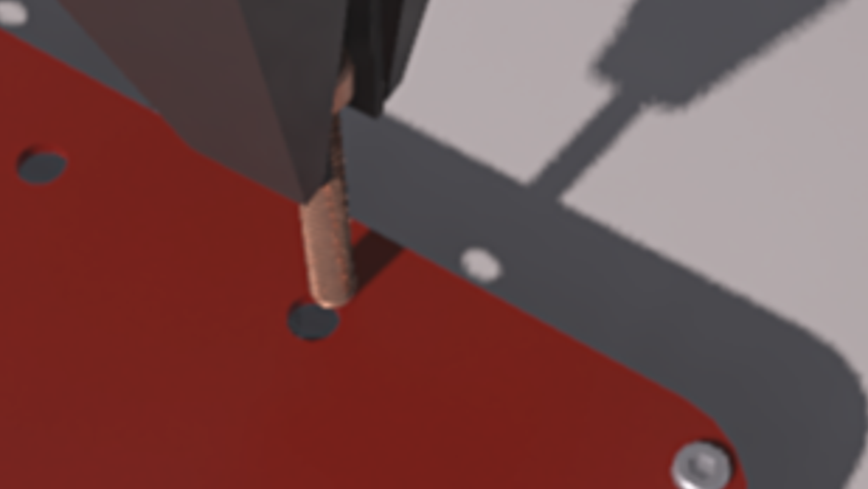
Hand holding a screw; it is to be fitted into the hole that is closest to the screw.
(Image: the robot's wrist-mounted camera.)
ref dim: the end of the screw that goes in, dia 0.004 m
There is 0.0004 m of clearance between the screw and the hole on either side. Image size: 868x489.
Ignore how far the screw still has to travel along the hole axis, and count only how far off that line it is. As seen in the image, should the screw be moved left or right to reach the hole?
Left
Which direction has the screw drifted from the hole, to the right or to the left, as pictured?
It has drifted to the right.
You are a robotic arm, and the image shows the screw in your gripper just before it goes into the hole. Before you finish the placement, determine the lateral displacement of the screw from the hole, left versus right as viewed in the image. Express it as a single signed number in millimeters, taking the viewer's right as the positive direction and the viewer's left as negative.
+2.1 mm
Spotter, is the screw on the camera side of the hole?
No
